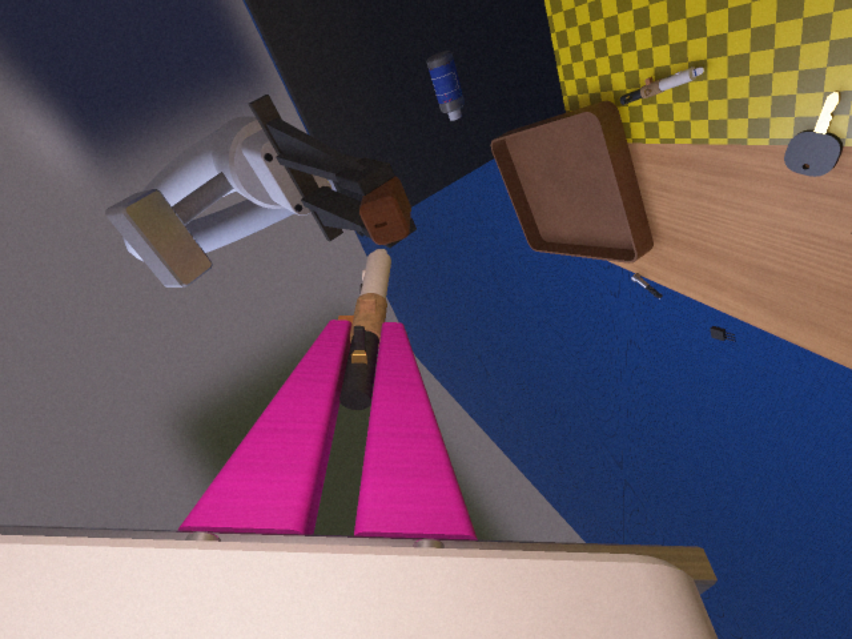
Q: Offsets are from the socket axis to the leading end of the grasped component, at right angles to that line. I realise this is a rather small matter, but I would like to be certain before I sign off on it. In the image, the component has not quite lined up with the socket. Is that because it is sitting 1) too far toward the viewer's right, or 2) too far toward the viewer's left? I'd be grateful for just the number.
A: 1

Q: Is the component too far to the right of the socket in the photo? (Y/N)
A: Y

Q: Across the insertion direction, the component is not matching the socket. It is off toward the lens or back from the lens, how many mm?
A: Toward the lens, 2.6 mm.

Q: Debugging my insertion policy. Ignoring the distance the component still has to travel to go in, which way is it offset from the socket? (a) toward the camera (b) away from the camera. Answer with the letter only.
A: a

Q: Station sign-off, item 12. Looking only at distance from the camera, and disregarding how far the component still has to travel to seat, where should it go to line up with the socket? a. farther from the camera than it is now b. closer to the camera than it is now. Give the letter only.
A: a
